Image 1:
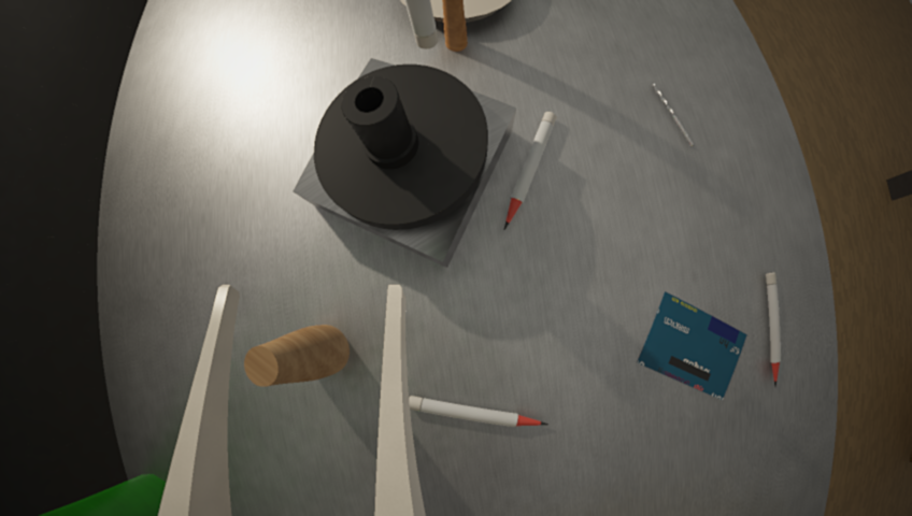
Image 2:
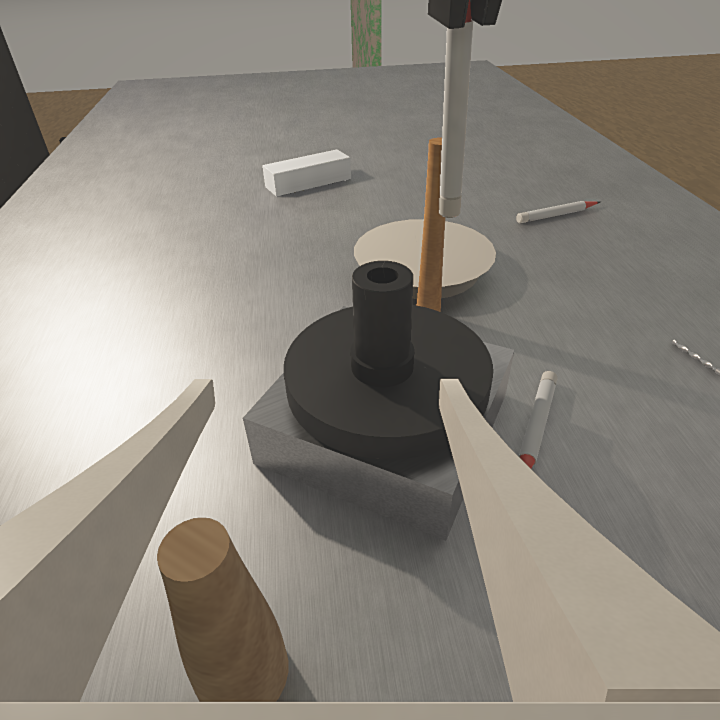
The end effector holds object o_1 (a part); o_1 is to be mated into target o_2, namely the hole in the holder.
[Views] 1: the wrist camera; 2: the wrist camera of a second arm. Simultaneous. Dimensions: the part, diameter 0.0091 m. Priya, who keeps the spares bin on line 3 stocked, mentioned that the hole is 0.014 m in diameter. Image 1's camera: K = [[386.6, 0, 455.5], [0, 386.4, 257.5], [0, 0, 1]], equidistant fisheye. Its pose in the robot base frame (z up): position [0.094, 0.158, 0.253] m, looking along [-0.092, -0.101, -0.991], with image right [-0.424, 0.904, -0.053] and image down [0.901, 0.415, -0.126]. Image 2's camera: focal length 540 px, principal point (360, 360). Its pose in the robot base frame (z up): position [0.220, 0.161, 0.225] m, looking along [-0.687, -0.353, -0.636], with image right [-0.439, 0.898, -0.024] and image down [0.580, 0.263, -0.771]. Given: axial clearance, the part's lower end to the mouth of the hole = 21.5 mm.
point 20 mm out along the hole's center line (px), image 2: (382, 233)
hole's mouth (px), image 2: (382, 275)
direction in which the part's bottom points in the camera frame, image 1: [0.08, 0.14, 0.99]
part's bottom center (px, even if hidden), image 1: (427, 42)
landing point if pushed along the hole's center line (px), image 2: (445, 258)
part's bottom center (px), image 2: (449, 214)
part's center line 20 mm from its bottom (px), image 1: (420, 10)
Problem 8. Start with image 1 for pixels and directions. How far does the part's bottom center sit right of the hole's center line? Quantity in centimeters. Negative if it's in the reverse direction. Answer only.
3.21
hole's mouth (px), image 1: (369, 99)
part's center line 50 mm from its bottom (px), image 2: (456, 88)
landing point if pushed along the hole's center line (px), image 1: (433, 70)
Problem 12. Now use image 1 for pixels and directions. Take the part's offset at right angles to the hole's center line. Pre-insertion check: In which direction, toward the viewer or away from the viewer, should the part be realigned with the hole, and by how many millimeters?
Toward the viewer, 3.9 mm
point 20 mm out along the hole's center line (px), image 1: (357, 76)
